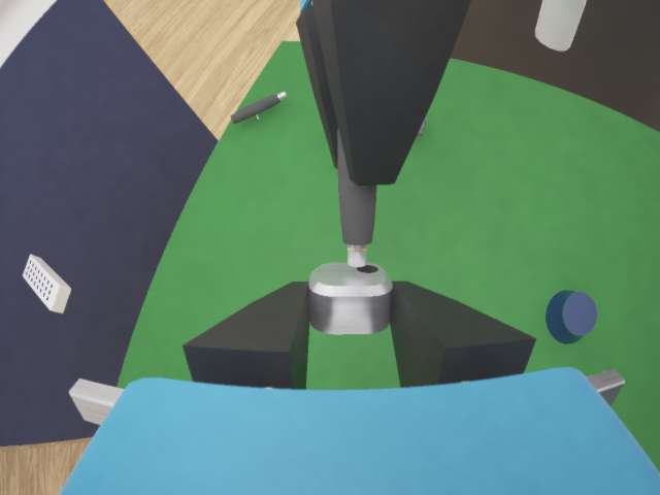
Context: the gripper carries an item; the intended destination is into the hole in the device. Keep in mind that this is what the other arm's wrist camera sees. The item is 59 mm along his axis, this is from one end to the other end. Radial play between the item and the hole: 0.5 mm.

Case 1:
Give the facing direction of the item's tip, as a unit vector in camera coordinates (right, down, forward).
[0.02, 0.97, 0.26]

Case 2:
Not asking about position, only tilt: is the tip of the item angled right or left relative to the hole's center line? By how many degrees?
right, 1 degree

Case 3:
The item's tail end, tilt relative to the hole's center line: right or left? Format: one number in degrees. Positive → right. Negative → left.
-1

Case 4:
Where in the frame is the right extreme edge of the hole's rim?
(378, 269)

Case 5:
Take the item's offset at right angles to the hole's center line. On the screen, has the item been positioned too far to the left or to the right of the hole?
It has been positioned too far to the left.

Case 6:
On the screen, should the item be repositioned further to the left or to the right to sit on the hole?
It should be repositioned further to the right.

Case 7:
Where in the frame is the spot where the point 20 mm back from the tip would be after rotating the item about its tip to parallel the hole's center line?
(358, 205)

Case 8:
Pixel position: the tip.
(357, 263)

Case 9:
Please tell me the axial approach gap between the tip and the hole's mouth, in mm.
2.2 mm

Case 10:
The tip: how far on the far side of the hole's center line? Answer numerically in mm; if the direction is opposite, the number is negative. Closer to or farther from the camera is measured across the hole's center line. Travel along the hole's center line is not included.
-1.3

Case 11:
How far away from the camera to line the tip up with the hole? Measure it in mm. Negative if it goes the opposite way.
+1.3

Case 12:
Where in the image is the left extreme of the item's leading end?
(347, 263)

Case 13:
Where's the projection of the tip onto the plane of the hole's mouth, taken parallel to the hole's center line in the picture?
(357, 269)

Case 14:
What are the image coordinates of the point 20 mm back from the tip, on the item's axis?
(357, 205)

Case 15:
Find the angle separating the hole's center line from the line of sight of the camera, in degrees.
68 degrees
